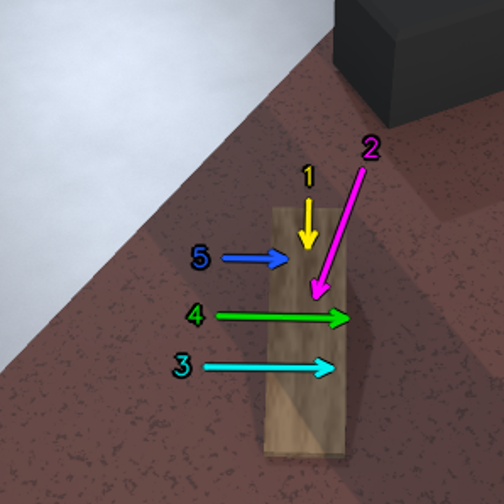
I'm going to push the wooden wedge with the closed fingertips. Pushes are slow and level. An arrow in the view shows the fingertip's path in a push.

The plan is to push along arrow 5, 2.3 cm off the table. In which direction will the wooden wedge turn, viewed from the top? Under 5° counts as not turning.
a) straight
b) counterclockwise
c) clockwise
c
